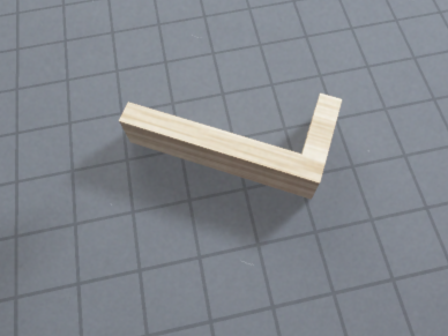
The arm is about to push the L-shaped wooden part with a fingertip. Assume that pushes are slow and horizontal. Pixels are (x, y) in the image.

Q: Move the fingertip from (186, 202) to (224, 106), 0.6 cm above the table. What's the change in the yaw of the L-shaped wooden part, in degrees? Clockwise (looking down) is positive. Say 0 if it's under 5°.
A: 46
